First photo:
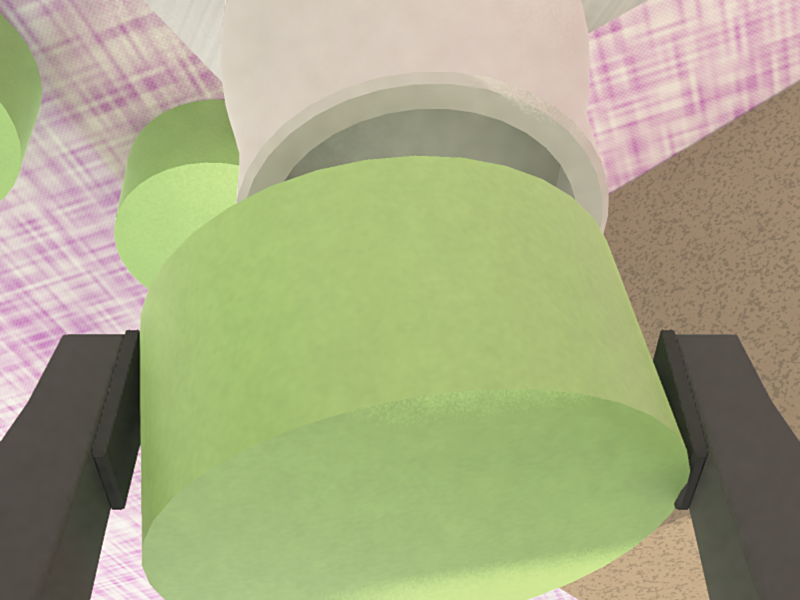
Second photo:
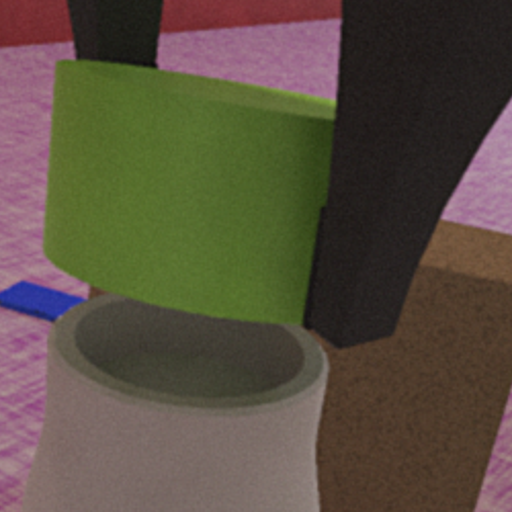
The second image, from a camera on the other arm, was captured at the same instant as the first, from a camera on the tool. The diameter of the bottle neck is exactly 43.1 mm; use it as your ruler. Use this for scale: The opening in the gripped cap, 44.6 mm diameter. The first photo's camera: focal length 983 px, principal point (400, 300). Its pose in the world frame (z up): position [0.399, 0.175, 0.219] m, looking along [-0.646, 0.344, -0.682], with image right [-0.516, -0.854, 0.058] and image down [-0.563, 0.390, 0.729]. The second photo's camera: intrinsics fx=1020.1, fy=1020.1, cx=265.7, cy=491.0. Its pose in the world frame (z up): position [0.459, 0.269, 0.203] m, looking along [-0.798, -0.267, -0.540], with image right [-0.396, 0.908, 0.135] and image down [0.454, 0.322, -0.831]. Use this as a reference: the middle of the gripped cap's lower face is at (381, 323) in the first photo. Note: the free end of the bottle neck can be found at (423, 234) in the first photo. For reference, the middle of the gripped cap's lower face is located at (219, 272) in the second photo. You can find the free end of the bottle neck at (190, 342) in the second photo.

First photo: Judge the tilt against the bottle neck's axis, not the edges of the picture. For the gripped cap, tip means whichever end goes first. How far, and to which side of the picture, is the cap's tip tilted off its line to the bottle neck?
6° to the left

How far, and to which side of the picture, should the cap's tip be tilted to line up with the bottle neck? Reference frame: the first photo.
6° to the right

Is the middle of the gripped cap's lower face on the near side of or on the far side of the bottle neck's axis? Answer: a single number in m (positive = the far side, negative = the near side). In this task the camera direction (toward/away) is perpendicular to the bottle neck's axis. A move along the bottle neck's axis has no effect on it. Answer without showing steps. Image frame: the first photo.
-0.0004

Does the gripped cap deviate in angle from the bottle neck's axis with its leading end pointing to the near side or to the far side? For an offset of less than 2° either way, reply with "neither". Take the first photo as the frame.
Near side

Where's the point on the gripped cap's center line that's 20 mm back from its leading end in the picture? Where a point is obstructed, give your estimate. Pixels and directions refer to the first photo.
(414, 495)

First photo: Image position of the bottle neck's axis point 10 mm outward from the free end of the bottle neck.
(430, 298)

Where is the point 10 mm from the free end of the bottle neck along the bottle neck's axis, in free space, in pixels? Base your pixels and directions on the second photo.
(197, 280)

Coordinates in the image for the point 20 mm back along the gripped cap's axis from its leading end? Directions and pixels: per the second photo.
(240, 125)

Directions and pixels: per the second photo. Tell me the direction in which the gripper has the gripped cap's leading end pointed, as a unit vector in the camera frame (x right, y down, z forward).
[-0.16, 0.90, 0.41]

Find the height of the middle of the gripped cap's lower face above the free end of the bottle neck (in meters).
0.0135 m

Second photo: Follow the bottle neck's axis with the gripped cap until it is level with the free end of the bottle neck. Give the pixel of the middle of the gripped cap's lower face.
(209, 357)

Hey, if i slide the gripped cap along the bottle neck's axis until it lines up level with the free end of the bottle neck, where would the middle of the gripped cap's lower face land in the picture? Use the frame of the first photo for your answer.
(376, 236)
